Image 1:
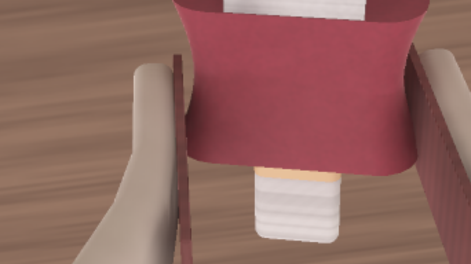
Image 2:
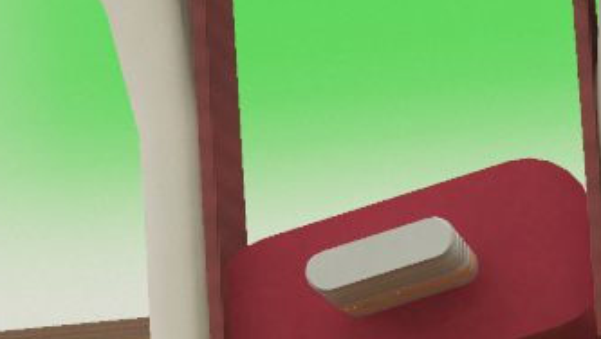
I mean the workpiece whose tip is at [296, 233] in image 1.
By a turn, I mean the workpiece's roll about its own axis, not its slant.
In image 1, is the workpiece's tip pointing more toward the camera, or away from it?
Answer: away
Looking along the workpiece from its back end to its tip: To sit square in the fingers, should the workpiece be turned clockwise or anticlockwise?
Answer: anticlockwise
